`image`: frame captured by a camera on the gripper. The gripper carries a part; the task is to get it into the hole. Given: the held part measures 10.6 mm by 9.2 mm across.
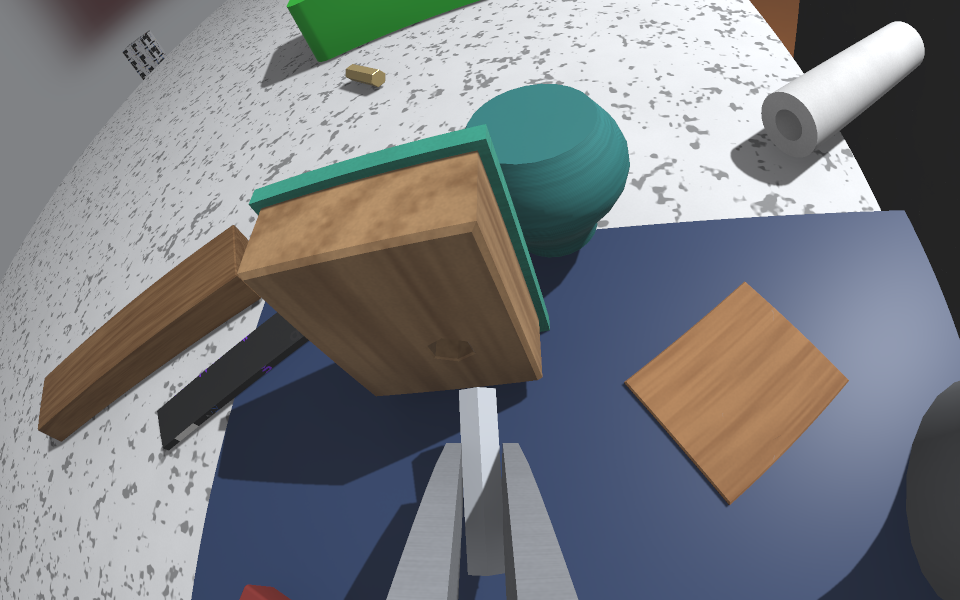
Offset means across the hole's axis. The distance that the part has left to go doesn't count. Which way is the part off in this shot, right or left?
It's off to the right.
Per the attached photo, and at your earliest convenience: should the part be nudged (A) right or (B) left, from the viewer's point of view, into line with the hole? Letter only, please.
B
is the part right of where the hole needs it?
yes
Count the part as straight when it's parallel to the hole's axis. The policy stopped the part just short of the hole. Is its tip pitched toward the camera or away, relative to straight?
Its tip is pitched toward the camera.
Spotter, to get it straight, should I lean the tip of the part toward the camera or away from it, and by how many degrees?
Away from the camera, 10°
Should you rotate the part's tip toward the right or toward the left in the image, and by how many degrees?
Toward the right, 4°
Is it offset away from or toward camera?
Away
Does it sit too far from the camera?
Yes.
